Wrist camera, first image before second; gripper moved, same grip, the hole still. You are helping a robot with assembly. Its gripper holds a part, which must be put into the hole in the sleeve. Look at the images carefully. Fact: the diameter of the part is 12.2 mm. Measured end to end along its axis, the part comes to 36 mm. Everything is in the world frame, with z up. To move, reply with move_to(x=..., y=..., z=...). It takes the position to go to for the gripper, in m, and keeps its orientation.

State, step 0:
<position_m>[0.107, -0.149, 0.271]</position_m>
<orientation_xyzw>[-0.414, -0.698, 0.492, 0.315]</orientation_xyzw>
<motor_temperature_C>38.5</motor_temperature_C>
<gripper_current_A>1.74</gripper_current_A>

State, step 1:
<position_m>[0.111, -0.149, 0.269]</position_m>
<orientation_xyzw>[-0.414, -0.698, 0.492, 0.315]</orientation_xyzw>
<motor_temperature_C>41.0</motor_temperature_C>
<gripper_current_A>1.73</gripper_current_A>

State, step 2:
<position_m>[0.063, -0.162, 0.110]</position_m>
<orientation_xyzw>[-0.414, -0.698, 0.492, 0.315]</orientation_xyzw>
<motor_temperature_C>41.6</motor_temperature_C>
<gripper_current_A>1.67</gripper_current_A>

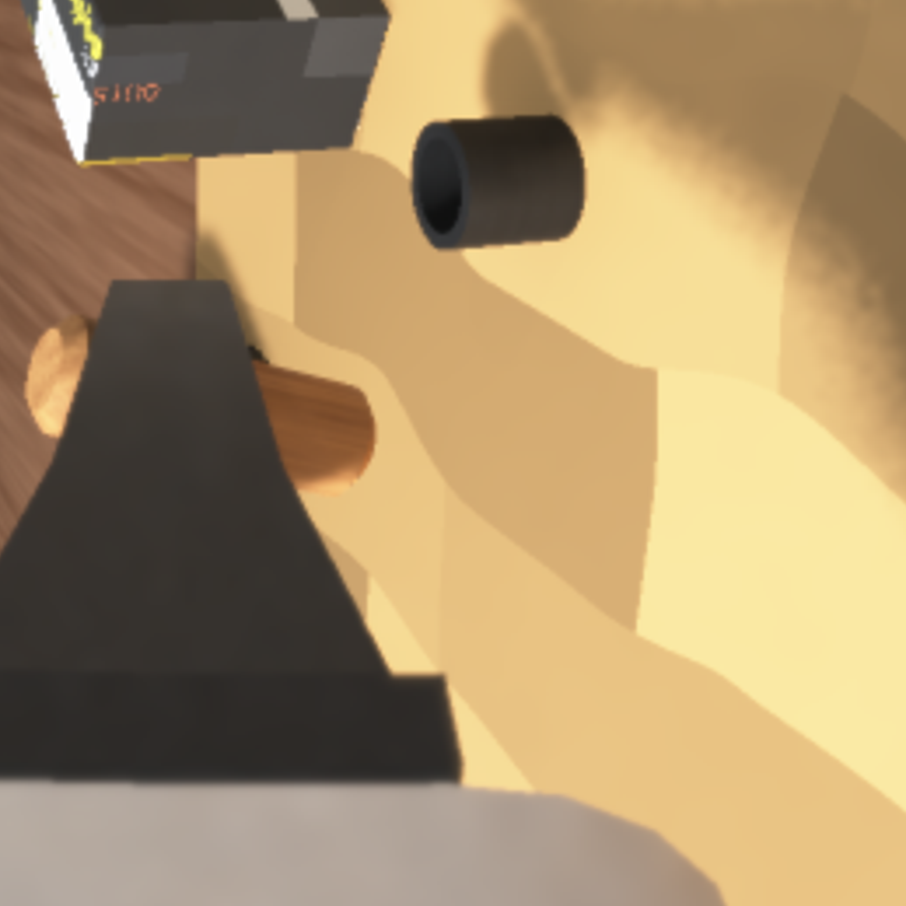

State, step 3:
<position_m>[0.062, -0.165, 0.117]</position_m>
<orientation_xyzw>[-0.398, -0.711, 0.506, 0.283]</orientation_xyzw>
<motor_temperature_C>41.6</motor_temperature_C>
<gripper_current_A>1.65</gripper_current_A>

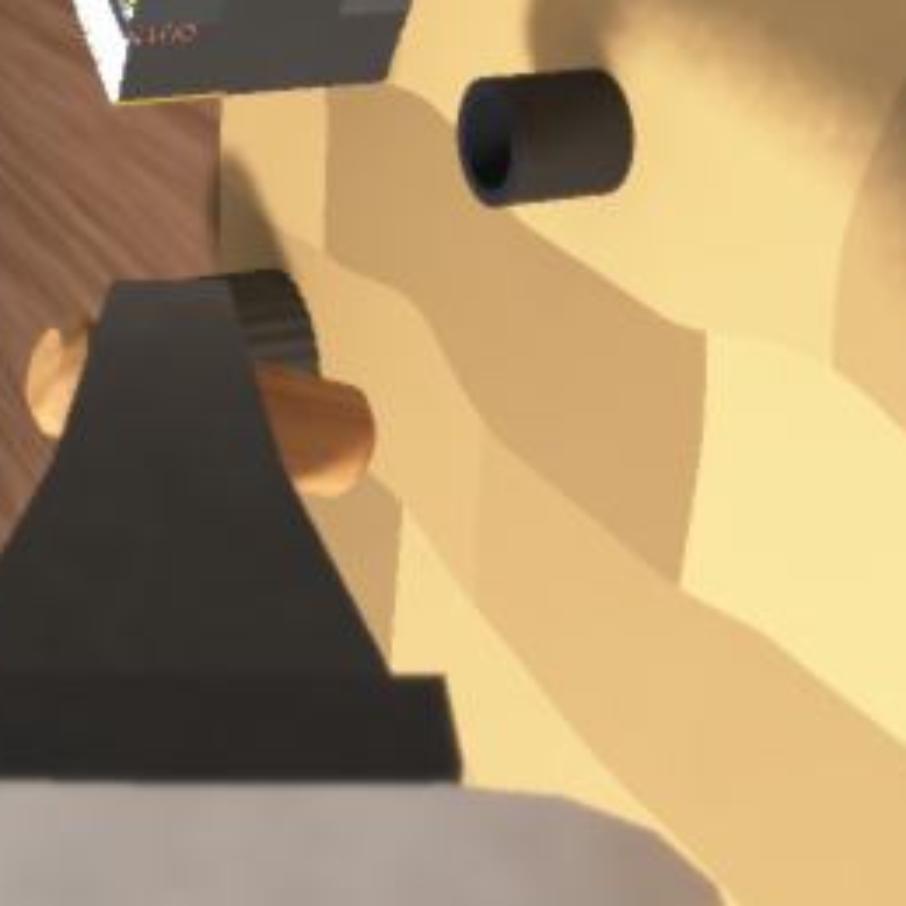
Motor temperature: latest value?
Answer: 41.6 C
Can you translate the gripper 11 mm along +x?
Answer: move_to(x=0.073, y=-0.165, z=0.117)
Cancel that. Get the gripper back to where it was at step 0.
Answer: move_to(x=0.107, y=-0.149, z=0.271)
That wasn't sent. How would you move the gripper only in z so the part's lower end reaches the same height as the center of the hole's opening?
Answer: move_to(x=0.062, y=-0.165, z=0.081)
